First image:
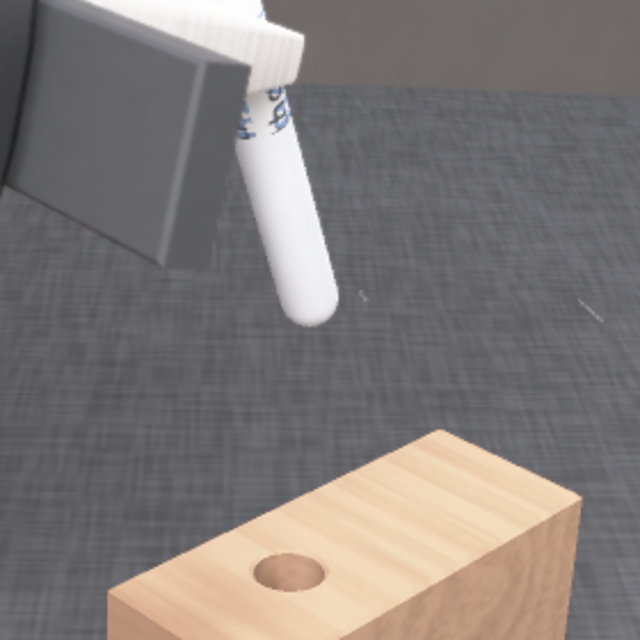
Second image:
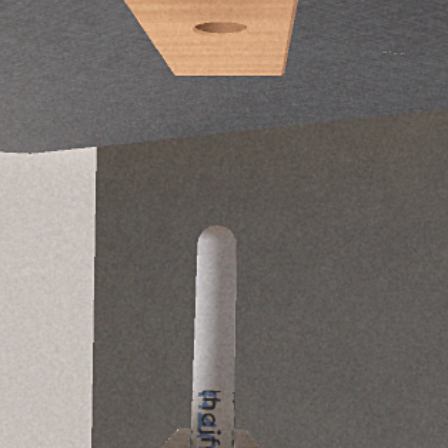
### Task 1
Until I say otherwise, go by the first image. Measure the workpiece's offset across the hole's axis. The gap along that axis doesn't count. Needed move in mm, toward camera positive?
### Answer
1.9 mm

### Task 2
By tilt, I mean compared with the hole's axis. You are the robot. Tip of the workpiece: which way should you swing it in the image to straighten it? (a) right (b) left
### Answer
b

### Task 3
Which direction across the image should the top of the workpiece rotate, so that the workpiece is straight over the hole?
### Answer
Right

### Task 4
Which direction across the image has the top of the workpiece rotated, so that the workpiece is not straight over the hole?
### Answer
Left

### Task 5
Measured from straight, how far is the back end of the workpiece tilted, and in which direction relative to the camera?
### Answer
14.4°, toward the camera

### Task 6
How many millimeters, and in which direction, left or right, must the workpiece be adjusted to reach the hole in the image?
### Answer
2.2 mm, left

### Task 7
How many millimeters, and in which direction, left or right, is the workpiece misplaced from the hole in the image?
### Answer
2.2 mm, right

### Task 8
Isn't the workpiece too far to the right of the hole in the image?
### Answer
Yes
